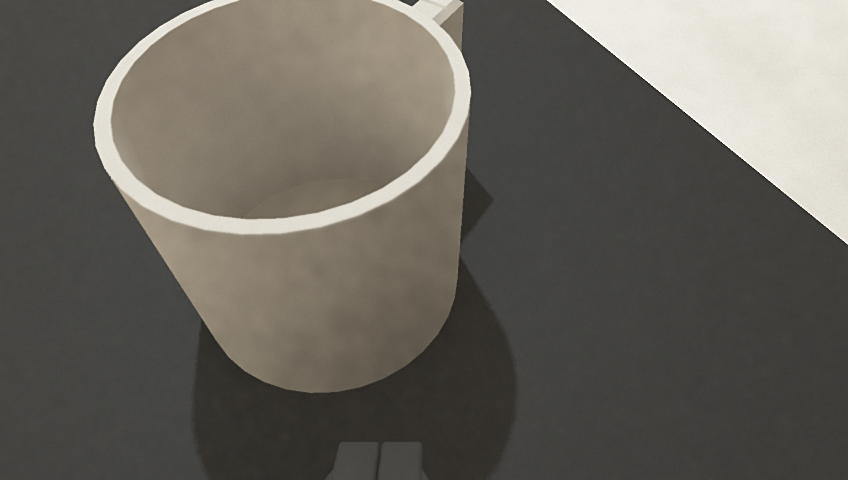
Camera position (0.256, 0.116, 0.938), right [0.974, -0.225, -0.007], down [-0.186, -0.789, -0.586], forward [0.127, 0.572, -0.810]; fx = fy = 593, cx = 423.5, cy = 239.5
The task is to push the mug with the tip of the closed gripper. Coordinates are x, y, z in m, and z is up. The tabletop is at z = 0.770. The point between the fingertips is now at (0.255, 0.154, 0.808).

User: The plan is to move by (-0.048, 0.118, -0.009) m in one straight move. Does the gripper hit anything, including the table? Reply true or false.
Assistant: true
